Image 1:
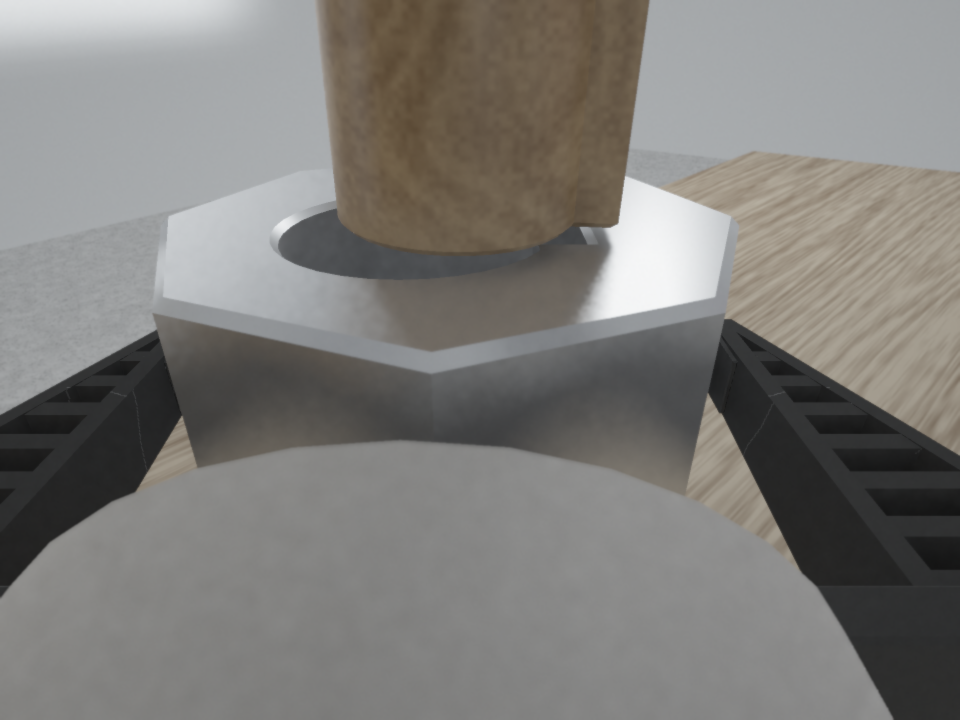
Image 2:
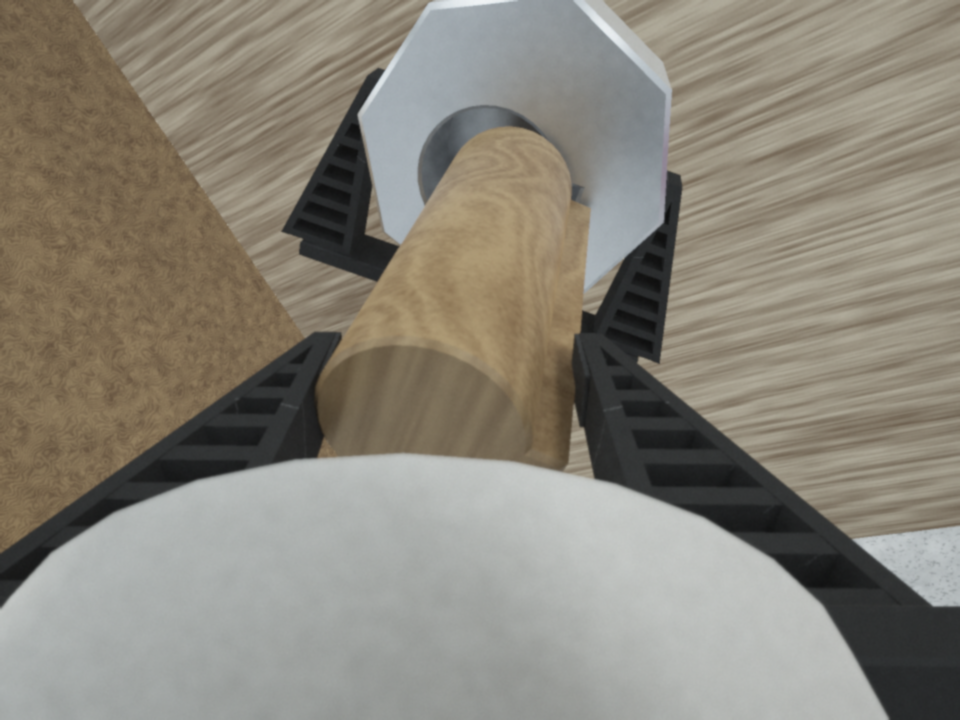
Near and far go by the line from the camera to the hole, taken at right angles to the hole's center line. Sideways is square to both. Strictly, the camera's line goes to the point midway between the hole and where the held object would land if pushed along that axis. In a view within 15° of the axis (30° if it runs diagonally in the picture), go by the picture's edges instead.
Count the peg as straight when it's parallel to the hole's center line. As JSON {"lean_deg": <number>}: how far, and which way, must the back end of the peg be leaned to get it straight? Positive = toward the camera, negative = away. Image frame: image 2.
{"lean_deg": 2}

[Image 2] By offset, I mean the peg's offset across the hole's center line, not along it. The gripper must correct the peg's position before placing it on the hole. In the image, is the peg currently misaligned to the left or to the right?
To the right

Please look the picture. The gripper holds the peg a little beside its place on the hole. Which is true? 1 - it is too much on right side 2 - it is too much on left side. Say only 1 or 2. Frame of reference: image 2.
1

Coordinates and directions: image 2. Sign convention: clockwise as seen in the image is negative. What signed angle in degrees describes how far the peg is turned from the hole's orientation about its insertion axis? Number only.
-4
